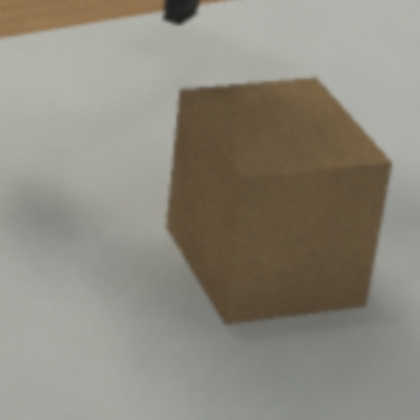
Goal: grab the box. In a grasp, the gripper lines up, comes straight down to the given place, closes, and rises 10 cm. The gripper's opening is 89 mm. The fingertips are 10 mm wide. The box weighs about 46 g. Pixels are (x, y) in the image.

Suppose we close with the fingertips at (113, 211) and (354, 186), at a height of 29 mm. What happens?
It's held firmly, and lifts cleanly.
